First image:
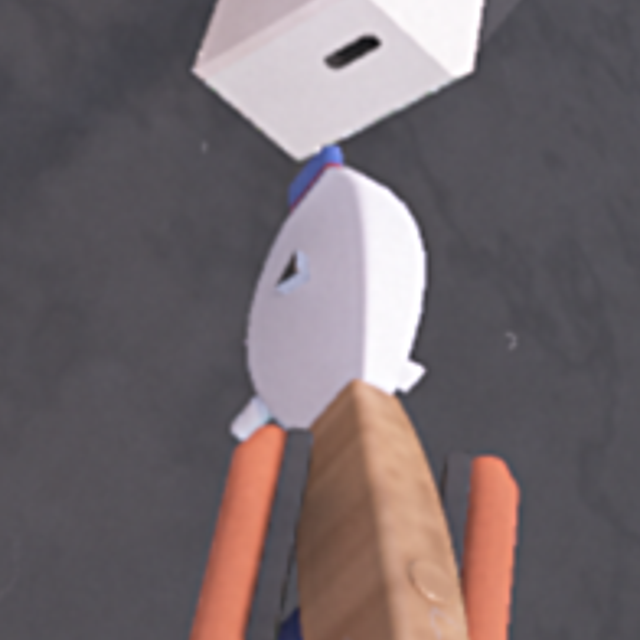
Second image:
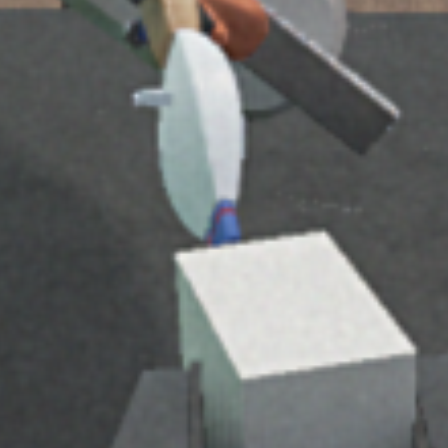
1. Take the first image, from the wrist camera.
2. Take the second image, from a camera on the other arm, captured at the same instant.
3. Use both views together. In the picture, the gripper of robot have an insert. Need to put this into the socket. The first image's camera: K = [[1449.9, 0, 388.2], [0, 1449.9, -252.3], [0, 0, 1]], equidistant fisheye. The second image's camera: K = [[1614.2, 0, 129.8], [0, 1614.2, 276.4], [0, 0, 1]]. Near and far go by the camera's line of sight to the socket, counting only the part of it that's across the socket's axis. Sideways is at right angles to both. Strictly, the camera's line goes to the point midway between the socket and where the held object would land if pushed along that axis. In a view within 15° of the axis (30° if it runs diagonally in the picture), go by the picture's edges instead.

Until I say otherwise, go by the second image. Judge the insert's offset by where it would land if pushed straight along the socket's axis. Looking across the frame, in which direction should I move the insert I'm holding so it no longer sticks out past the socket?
To the right.
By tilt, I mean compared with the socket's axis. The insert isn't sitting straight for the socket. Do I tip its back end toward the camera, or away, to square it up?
Away
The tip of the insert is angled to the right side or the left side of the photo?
It is angled to the left side.
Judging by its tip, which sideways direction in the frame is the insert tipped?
Left
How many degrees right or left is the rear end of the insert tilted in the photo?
14° right.
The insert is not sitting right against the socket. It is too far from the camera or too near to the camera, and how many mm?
Too far from the camera, by 1.2 mm.
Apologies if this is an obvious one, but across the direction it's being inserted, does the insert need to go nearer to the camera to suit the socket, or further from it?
nearer
